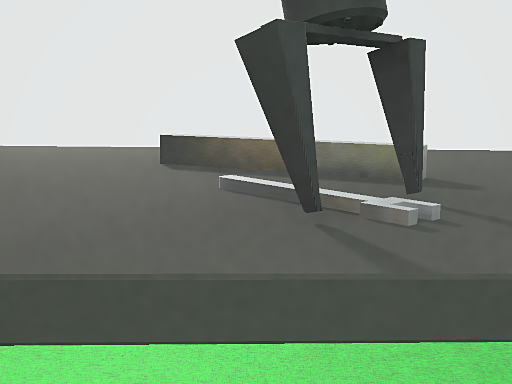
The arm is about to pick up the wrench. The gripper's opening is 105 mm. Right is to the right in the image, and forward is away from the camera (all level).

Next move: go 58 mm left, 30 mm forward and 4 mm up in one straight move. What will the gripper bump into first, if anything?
Nothing
